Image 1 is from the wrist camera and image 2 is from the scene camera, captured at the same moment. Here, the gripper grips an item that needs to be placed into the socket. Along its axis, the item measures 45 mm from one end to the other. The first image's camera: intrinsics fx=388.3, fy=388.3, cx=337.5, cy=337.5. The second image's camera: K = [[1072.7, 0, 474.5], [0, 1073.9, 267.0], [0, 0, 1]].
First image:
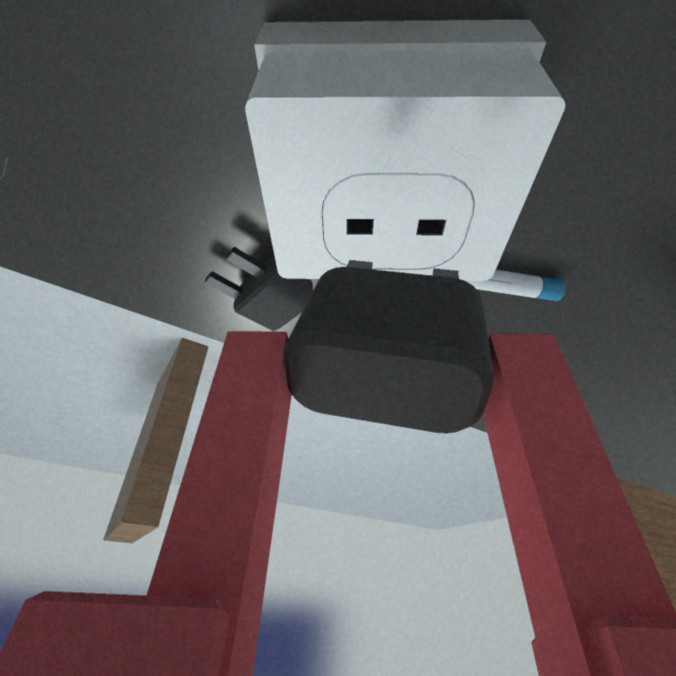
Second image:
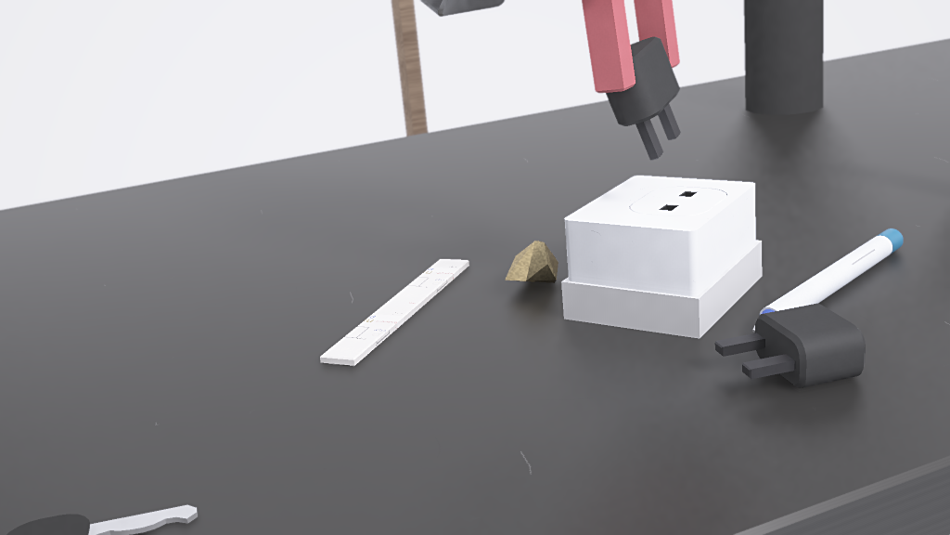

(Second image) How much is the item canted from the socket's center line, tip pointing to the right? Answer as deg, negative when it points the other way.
19
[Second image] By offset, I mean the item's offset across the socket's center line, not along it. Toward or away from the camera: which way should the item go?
Toward the camera
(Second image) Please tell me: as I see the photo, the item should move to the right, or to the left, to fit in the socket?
To the right
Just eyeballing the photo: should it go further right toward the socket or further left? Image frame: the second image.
It should go further right.
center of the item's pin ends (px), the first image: [402, 270]
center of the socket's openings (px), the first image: [395, 227]
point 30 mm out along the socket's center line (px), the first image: [400, 300]
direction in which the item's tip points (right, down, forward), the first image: [0.21, -0.60, 0.77]
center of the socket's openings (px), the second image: [678, 200]
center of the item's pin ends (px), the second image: [666, 147]
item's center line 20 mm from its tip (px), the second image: [649, 105]
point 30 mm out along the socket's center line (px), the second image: [676, 134]
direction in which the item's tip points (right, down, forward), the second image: [0.42, 0.86, 0.29]
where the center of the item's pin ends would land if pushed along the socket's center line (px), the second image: [668, 199]
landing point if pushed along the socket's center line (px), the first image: [397, 213]
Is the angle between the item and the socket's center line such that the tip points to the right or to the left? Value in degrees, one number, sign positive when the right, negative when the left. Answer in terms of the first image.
7
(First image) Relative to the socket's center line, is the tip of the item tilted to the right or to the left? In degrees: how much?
7° right
